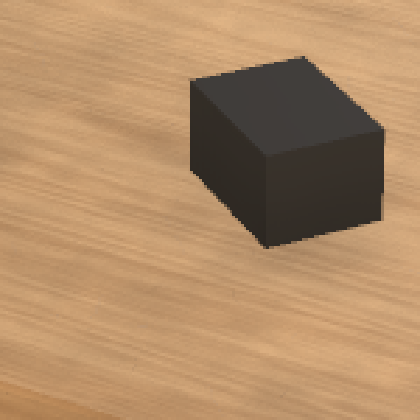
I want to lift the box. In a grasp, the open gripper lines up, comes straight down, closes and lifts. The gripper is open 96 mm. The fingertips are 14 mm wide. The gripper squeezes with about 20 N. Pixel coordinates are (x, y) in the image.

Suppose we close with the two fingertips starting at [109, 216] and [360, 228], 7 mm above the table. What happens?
It slips out as the fingers close.
